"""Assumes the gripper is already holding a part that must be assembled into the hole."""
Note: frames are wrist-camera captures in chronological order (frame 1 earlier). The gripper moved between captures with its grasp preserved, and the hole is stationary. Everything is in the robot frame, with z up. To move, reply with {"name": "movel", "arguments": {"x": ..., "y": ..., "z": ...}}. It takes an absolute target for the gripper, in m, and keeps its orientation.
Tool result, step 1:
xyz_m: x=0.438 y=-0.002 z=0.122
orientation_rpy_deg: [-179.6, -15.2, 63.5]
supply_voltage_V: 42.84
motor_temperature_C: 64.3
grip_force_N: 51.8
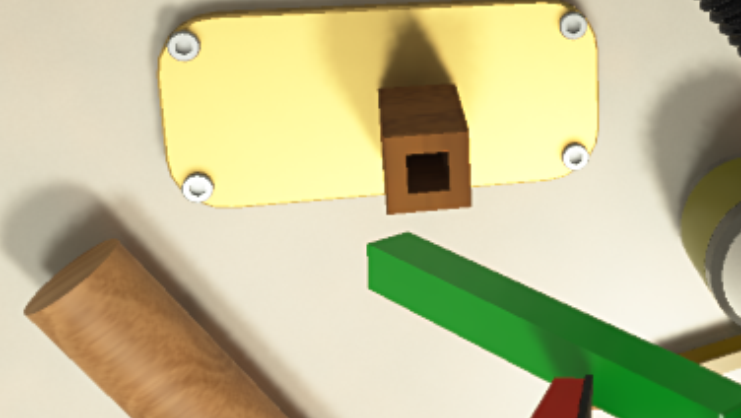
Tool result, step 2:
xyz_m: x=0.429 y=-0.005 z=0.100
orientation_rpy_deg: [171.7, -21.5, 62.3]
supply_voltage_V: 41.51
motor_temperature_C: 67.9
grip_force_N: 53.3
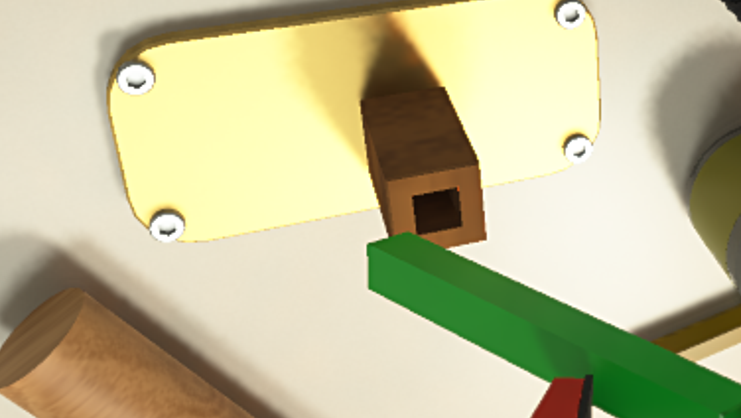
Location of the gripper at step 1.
x=0.438 y=-0.002 z=0.122
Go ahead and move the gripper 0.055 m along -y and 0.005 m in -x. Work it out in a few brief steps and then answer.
Now at x=0.429 y=-0.005 z=0.100
Move by x=-0.005 y=-0.055 z=0.000
x: 0.429 - 0.005 = 0.424
y: -0.005 - 0.055 = -0.060
z: 0.100 + 0.000 = 0.100
Answer: {"name": "movel", "arguments": {"x": 0.424, "y": -0.060, "z": 0.100}}
